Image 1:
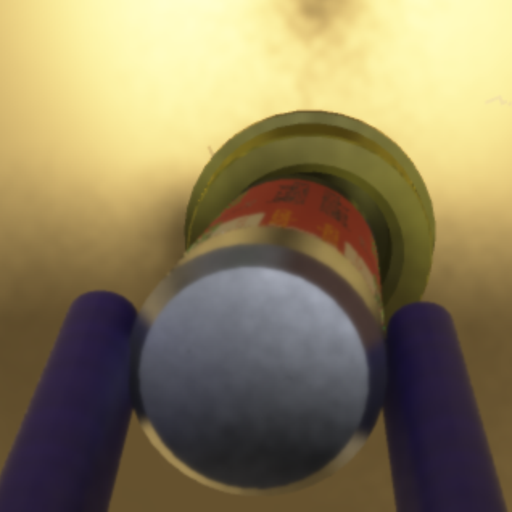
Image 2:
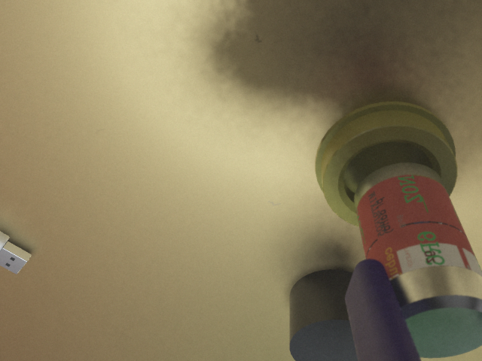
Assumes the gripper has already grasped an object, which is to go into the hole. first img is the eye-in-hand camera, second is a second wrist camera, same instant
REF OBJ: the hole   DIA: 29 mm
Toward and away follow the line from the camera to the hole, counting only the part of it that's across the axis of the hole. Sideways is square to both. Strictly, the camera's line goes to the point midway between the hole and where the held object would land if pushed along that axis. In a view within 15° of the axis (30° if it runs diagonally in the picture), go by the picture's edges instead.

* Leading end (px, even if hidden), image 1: [295, 253]
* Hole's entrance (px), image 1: [310, 254]
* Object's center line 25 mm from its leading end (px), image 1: [279, 299]
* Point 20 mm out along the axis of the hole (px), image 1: [310, 303]
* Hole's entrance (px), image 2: [388, 182]
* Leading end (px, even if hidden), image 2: [396, 191]
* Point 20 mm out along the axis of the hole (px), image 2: [400, 222]
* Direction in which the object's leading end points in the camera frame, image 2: [0.04, -0.67, 0.74]
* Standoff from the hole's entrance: 2.6 mm
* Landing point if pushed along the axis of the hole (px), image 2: [395, 186]
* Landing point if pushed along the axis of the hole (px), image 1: [295, 247]
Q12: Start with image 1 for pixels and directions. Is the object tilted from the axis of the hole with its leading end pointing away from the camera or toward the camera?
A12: Away
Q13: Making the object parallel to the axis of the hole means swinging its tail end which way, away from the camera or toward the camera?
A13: Away
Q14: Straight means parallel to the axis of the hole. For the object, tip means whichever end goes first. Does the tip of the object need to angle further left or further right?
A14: Further left
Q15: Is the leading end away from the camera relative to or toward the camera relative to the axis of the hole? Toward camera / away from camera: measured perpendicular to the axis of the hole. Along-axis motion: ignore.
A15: Toward
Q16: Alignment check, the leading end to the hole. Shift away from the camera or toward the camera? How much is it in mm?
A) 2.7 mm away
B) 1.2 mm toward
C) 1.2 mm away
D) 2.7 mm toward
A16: C
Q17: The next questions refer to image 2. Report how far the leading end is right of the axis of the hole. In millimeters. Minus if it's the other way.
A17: 1.6
